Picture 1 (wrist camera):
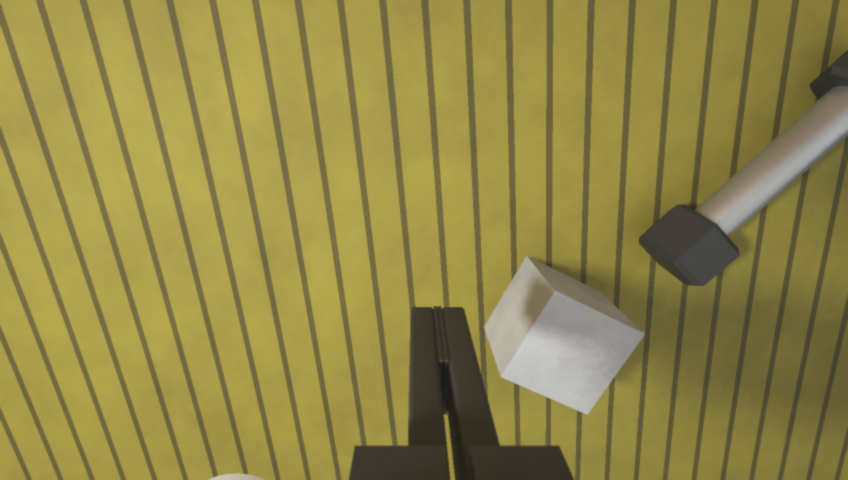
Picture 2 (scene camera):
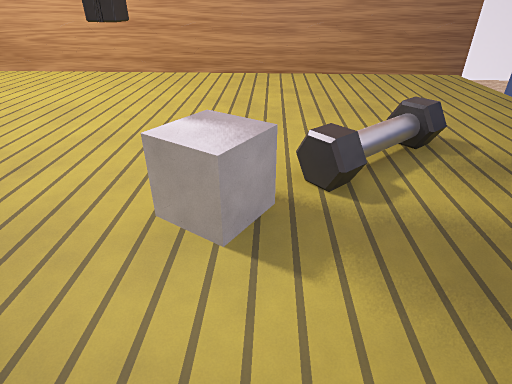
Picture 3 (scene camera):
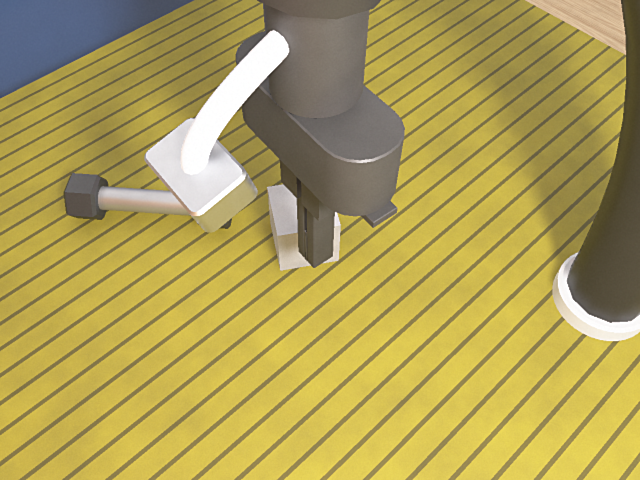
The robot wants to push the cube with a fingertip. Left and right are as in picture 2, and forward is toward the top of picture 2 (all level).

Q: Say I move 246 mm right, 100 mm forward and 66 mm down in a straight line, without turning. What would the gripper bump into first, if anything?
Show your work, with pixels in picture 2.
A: Path of the gripper's tip: (108, 21) to (397, 87)
Height above the table: 114 mm to 48 mm
Nothing is in the way.
Answer: Nothing
